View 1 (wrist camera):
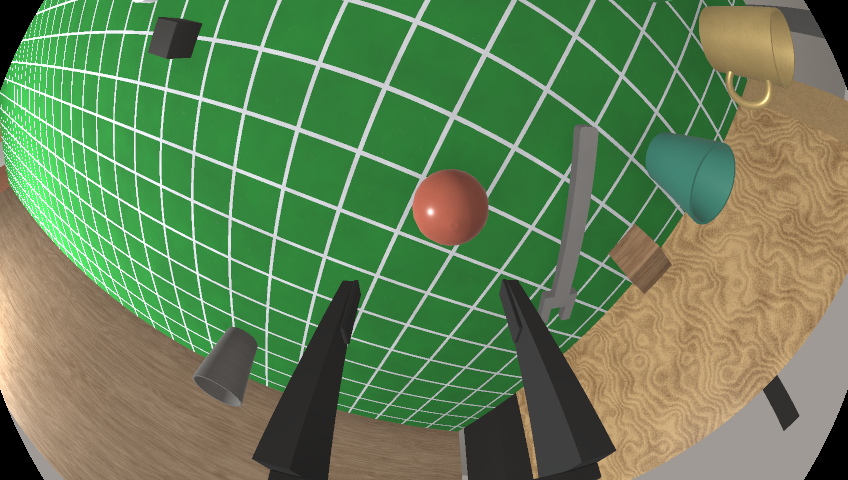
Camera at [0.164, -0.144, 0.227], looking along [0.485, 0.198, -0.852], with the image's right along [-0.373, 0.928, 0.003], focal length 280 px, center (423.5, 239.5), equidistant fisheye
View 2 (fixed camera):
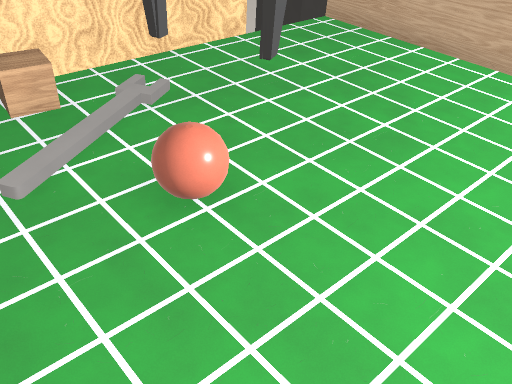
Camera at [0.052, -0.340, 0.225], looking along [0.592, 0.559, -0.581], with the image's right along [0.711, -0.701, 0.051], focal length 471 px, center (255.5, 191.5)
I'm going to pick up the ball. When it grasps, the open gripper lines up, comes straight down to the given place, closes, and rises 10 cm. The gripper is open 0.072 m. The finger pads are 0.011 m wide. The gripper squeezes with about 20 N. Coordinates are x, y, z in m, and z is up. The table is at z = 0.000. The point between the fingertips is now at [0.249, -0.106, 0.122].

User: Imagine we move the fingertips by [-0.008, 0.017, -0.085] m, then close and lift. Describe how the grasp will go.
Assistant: It's held firmly, and lifts cleanly.
